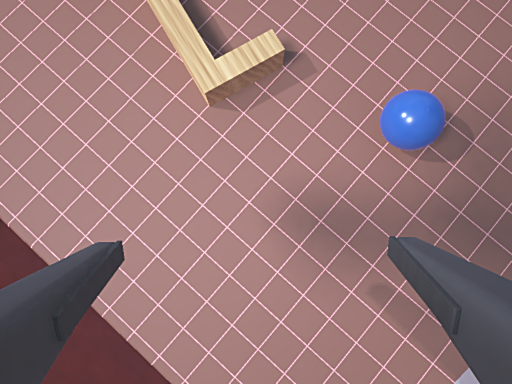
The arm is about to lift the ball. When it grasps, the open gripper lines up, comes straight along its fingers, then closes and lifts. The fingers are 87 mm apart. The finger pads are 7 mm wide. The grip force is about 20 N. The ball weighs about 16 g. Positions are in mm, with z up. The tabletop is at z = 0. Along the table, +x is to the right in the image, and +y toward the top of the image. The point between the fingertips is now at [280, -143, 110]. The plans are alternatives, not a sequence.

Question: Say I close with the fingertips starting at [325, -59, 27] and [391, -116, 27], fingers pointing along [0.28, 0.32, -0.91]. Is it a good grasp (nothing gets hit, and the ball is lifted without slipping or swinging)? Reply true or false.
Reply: false

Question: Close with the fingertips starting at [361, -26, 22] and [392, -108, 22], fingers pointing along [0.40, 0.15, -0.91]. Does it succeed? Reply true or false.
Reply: true

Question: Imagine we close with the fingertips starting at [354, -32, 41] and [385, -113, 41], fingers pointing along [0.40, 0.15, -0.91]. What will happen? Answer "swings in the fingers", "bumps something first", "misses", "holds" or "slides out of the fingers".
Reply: misses

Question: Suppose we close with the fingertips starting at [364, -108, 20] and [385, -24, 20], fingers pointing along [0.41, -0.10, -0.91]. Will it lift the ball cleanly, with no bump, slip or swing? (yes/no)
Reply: yes

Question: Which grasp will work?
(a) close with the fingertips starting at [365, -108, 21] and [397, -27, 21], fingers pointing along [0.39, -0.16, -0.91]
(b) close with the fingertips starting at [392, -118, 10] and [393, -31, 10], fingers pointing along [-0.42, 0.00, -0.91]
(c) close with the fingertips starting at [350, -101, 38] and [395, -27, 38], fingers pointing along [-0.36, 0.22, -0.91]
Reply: (a)

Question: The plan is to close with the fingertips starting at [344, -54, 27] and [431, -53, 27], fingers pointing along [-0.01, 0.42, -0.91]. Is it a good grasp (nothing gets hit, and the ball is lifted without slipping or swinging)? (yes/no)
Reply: no

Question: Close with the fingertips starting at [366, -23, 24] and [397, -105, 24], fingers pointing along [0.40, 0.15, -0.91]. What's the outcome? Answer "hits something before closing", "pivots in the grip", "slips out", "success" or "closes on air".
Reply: success

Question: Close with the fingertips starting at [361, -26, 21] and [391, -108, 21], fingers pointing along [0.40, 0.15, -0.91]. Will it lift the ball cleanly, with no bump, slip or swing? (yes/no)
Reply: yes

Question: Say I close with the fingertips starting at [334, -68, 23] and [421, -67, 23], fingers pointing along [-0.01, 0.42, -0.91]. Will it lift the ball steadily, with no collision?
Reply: Yes
